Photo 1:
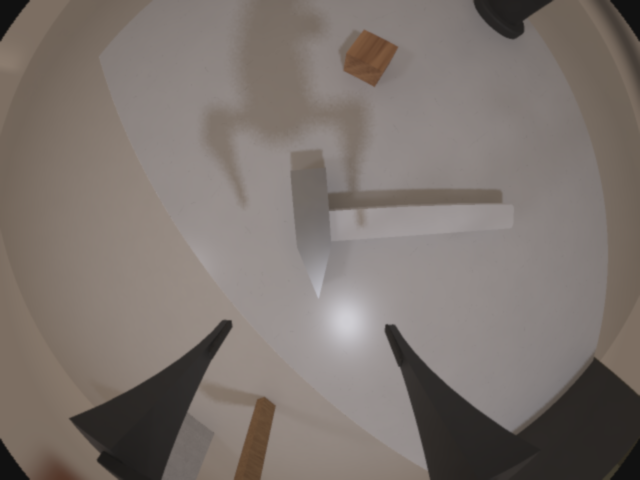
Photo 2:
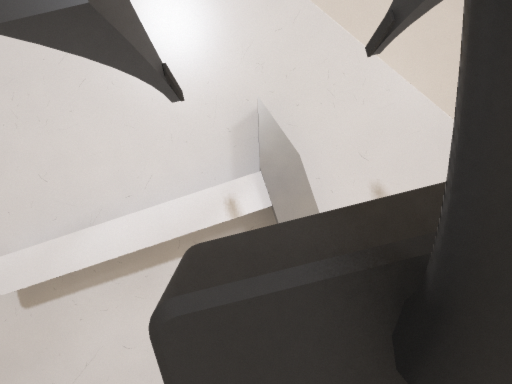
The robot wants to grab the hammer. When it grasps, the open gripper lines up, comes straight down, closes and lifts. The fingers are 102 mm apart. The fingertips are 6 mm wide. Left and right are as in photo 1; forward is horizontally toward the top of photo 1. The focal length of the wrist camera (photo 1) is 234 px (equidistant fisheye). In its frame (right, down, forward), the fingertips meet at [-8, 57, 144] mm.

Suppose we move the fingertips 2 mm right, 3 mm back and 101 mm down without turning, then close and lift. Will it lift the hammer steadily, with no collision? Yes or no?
No

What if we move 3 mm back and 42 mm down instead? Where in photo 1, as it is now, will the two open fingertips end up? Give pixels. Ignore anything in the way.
[250, 299] and [372, 302]

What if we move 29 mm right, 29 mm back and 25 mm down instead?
[282, 339] and [407, 337]
